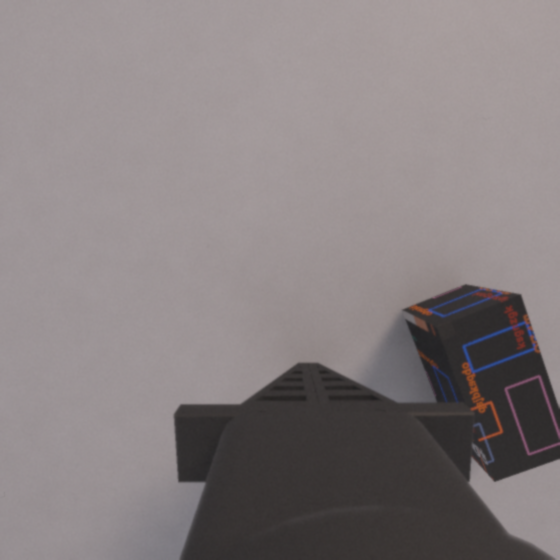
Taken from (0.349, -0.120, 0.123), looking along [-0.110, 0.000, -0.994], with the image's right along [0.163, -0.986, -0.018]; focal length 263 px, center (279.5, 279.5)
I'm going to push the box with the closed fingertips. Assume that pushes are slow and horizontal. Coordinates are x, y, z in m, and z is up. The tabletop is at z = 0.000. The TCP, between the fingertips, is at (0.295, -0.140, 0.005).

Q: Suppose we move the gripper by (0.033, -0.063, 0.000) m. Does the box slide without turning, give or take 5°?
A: No

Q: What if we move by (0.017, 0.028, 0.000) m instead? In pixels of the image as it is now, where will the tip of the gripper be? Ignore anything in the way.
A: (254, 328)
